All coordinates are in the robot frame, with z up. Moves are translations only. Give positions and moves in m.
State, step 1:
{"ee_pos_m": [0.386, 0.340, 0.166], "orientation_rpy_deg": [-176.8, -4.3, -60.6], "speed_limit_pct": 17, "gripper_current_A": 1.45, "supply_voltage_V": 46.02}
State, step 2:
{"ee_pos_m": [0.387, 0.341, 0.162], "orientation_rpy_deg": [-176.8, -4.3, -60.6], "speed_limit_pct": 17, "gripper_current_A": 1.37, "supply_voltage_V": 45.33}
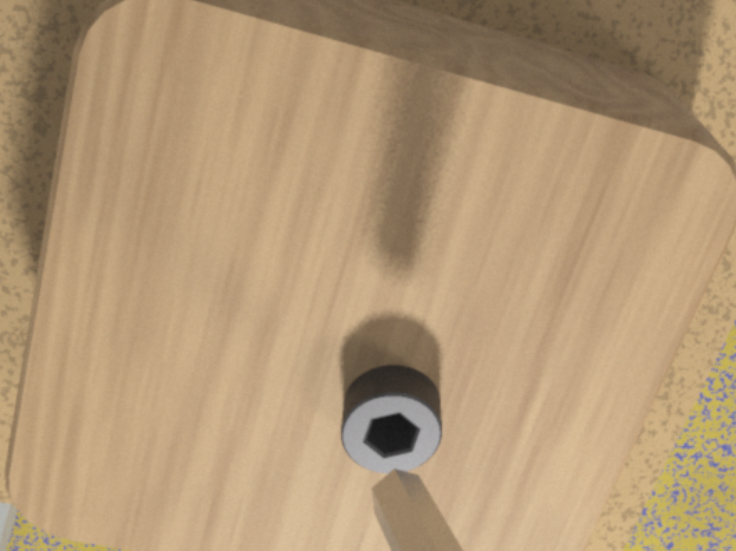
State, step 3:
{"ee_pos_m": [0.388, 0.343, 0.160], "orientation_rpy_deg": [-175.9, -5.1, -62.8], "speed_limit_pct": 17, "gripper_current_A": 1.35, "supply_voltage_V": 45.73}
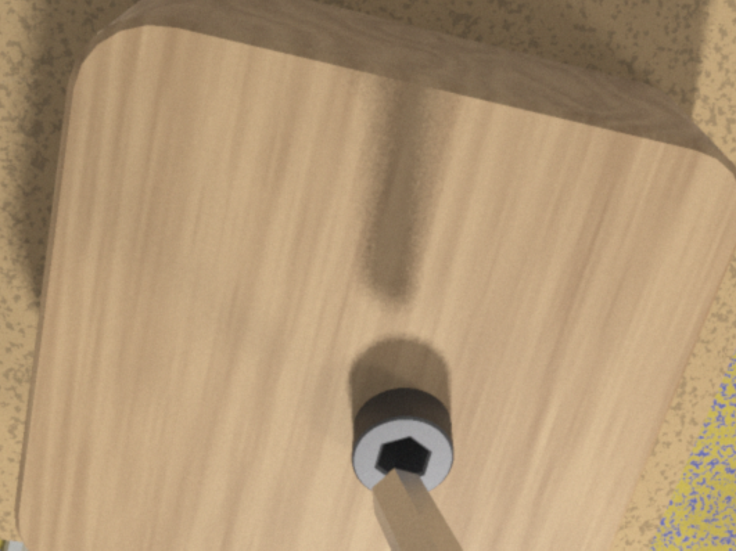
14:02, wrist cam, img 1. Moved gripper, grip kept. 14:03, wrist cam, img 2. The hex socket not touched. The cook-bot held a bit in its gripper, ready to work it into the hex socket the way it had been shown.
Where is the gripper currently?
[0.388, 0.343, 0.160]

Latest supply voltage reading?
45.73 V

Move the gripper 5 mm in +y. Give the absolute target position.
[0.388, 0.348, 0.160]
